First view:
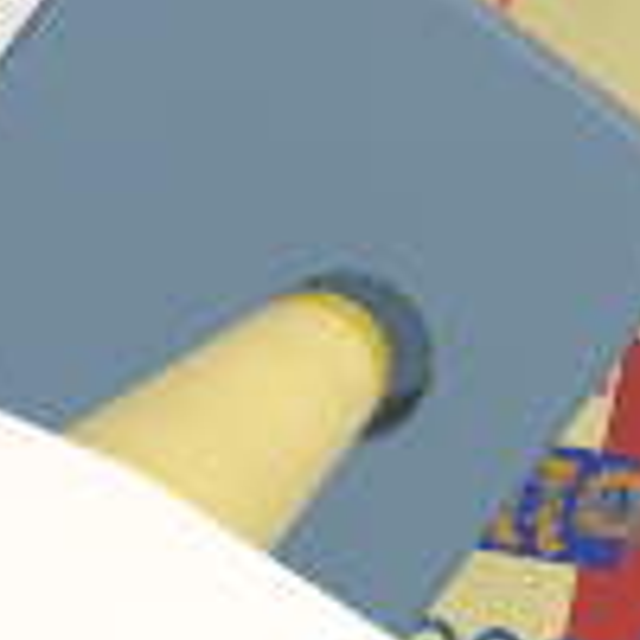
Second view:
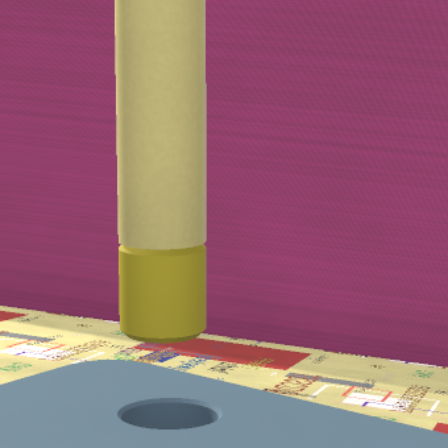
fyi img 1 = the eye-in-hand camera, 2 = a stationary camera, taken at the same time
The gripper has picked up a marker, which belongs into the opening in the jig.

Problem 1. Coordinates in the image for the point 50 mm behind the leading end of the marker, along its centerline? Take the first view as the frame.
(235, 438)

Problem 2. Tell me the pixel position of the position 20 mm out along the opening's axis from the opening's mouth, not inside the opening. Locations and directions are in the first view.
(320, 384)

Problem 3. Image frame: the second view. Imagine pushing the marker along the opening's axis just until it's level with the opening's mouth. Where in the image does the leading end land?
(163, 415)

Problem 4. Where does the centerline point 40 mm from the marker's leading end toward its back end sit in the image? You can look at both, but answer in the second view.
(160, 64)

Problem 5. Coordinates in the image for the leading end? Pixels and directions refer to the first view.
(313, 366)

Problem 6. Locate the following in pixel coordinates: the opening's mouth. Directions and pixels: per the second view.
(169, 413)

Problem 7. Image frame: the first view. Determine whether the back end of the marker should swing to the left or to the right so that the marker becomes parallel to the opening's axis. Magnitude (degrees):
0 degrees

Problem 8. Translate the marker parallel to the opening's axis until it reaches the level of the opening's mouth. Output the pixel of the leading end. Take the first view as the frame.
(328, 352)

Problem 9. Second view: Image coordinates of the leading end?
(163, 333)

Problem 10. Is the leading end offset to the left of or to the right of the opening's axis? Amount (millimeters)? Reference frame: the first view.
Left, 1.3 mm

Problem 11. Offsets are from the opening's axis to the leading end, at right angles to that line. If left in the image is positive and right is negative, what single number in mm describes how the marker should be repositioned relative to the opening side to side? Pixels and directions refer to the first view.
-1.3 mm

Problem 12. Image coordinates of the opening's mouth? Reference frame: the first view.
(343, 361)

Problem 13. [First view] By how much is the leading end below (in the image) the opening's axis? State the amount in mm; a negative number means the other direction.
-0.8

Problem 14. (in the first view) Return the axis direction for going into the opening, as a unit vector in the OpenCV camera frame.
[0.01, -0.08, 1.00]

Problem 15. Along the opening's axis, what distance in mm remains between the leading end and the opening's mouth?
12.9 mm
